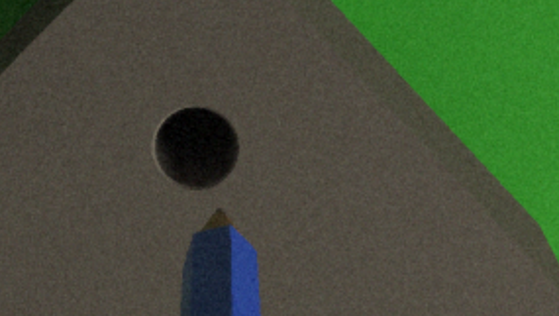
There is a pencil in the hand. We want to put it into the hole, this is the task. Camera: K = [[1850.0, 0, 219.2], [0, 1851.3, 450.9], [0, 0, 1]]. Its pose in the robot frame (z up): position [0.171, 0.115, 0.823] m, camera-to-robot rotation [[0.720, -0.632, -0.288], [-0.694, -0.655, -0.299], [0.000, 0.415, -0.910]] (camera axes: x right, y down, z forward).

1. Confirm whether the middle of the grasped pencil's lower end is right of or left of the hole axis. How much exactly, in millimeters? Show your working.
Leading end at [219, 211], hole at [195, 148]
Gap along the axis ≈ 12.9 mm
Pushed straight in, it lands at [219, 178]
Its miss has a component of 25.0 px right
Scale that way ≈ 8.67 px/mm
Offset = 25.0 / 8.67 = 2.9 mm
Final answer: right, 2.9 mm
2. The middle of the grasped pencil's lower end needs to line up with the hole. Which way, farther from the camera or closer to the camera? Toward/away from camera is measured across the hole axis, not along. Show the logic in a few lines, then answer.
Leading end at [219, 211], hole at [195, 148]
Gap along the axis ≈ 12.9 mm
Pushed straight in, it lands at [219, 178]
Its miss has a component of 30.1 px farther from the camera
Scale that way ≈ 8.45 px/mm
Offset = 30.1 / 8.45 = 3.6 mm
Final answer: closer
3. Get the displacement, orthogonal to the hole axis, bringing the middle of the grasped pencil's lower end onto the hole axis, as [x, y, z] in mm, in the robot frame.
[0.5, 4.6, 0.0]
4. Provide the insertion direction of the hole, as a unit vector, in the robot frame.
[0.00, 0.00, -1.00]
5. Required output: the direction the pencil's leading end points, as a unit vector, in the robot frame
[0.00, 0.00, -1.00]
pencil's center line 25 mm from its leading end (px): [219, 288]
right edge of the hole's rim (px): [236, 149]
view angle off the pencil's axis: 17°
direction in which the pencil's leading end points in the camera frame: [0.00, -0.41, 0.91]
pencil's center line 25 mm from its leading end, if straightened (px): [219, 288]
